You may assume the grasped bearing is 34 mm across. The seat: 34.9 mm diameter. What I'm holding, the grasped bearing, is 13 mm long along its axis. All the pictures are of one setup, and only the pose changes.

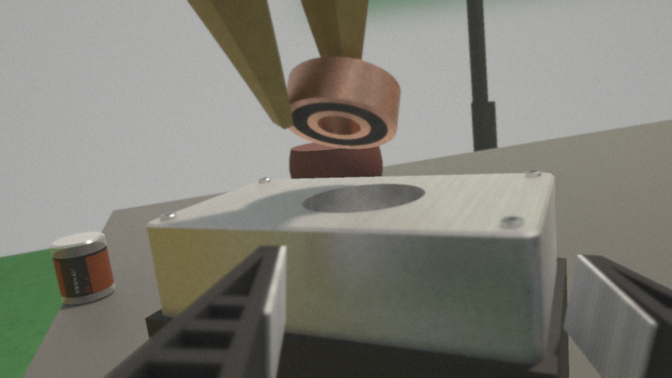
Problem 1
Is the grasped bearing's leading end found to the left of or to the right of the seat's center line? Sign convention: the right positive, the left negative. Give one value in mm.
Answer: -4.8
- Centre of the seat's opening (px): (363, 196)
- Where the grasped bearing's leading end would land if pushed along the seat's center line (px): (346, 192)

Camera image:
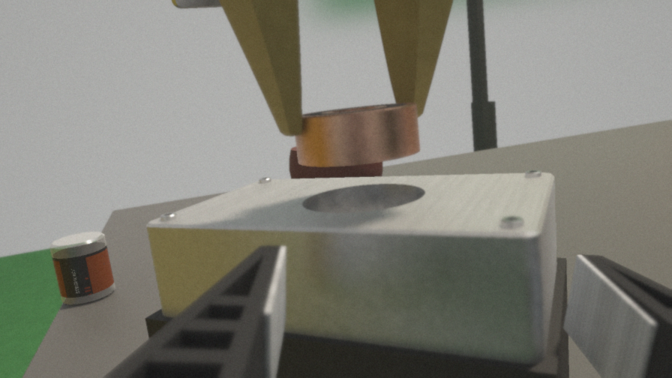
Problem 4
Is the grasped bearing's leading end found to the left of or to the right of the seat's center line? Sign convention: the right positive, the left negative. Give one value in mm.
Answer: 0.0
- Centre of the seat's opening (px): (363, 196)
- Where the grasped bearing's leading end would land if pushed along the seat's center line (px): (363, 196)

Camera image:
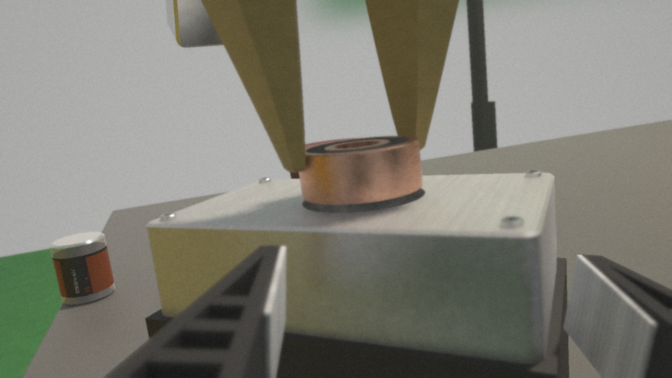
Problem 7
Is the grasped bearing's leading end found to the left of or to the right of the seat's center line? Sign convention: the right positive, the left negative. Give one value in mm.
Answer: -0.1
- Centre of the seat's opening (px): (363, 196)
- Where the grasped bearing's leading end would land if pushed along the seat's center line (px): (362, 197)

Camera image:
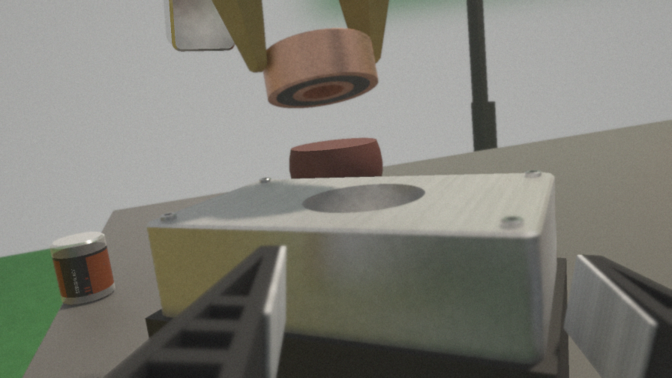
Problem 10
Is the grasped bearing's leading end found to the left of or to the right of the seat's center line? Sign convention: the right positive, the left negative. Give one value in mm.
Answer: -8.3
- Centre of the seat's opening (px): (363, 196)
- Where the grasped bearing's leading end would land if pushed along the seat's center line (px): (334, 189)

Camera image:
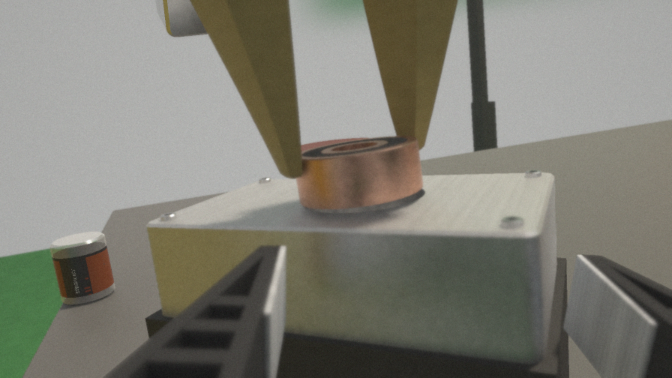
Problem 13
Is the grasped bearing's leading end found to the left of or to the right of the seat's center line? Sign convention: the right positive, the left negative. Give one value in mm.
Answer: -0.4
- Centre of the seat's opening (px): (363, 196)
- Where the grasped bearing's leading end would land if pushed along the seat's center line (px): (361, 200)

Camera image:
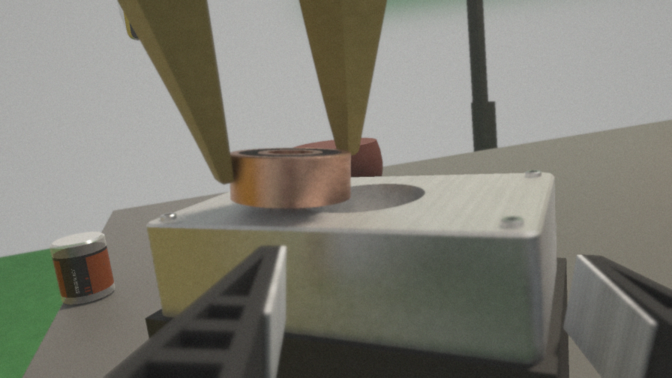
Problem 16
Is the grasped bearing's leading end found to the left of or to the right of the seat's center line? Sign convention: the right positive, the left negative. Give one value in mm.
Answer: -20.3
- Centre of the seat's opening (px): (363, 196)
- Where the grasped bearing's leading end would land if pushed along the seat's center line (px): (292, 204)

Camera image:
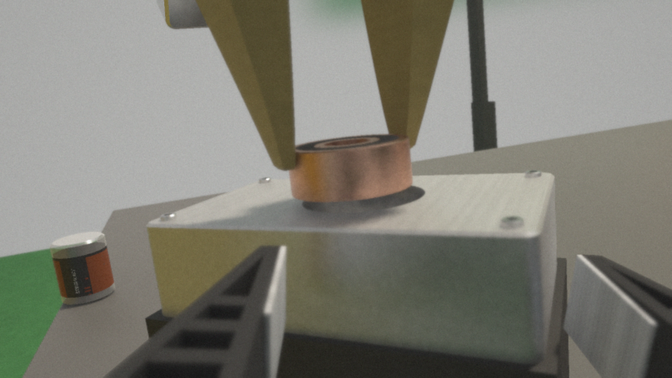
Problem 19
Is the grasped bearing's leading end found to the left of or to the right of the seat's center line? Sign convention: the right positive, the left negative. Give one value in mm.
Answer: -2.8
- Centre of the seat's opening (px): (363, 196)
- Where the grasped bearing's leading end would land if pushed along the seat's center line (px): (353, 198)
